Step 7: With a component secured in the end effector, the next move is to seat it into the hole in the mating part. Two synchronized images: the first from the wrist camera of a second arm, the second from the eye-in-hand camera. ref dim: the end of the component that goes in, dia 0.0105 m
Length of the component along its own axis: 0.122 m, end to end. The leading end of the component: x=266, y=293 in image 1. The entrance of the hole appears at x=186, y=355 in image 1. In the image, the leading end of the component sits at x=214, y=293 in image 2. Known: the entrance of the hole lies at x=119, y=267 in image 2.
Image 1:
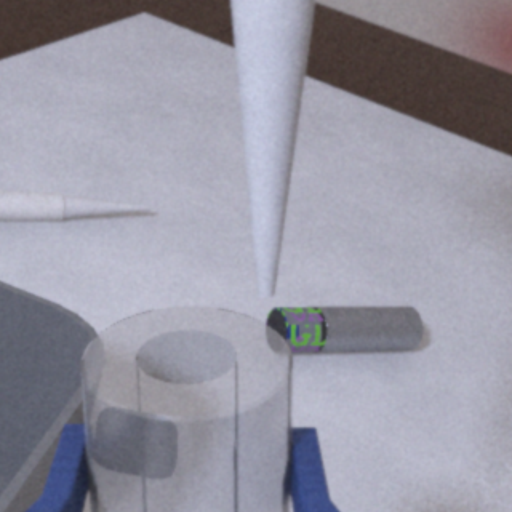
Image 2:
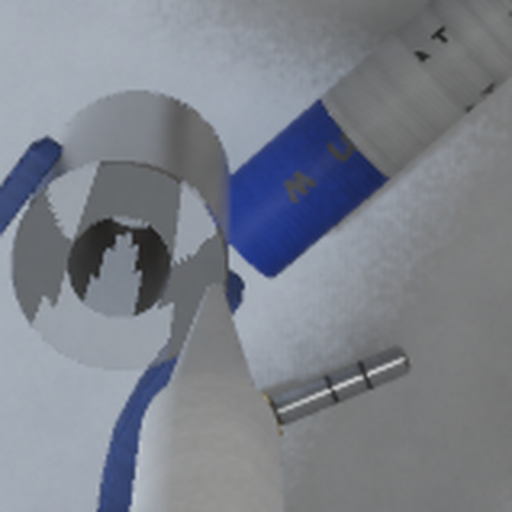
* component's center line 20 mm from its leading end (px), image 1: x=269, y=139
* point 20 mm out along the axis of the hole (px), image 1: x=182, y=200
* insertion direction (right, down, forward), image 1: [0.02, 0.94, 0.35]
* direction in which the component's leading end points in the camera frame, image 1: [0.01, 0.93, 0.36]
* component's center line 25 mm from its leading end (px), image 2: x=212, y=366
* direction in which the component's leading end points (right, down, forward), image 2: [0.01, -0.24, 0.97]
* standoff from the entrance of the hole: 0.005 m
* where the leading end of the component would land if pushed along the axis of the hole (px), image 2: x=215, y=280
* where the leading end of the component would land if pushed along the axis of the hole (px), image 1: x=265, y=331
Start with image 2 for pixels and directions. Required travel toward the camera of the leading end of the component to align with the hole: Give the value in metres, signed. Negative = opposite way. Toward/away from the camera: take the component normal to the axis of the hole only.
0.000
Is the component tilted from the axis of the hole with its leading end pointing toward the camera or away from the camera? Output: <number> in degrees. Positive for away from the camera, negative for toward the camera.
-1
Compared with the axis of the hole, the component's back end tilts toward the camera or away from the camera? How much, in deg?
1 degree away
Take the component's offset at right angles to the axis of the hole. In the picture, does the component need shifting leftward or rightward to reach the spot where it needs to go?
It needs shifting leftward.
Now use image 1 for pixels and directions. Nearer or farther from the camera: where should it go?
nearer
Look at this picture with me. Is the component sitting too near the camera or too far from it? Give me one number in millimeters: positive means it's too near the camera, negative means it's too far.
-6 mm
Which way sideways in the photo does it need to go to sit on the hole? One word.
left
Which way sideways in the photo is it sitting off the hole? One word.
right
